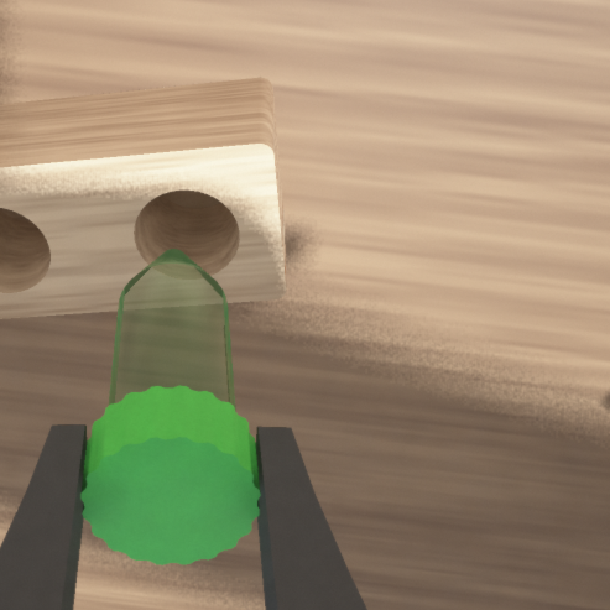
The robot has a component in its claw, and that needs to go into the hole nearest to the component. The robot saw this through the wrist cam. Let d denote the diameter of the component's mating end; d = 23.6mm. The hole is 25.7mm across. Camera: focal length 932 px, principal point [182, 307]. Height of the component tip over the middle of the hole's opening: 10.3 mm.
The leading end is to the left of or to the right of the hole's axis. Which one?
left

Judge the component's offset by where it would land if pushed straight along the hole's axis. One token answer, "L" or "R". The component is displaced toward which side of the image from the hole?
L

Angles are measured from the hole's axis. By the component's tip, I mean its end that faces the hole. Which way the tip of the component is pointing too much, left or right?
It points too much to the left.

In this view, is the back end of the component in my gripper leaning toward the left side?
No

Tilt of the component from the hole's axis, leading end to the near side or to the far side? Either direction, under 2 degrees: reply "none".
far side
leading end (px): [173, 259]
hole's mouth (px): [186, 236]
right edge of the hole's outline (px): [239, 243]
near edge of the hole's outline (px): [192, 190]
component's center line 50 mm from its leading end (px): [172, 395]
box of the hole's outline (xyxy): [133, 190, 239, 279]
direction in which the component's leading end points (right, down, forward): [0.00, -0.56, 0.83]
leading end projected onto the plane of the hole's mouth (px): [177, 235]
